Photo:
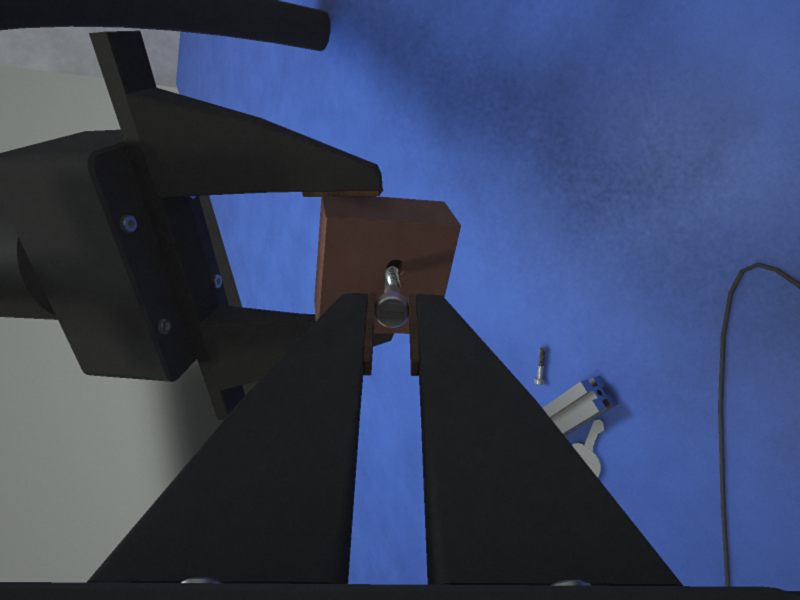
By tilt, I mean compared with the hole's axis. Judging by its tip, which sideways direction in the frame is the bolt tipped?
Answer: Right
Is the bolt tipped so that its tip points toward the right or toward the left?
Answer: Its tip points toward the right.
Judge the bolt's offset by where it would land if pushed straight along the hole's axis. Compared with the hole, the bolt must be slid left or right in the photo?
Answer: Right
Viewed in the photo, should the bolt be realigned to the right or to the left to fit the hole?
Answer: Right
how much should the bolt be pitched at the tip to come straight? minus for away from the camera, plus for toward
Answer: +13°
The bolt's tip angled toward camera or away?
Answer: away
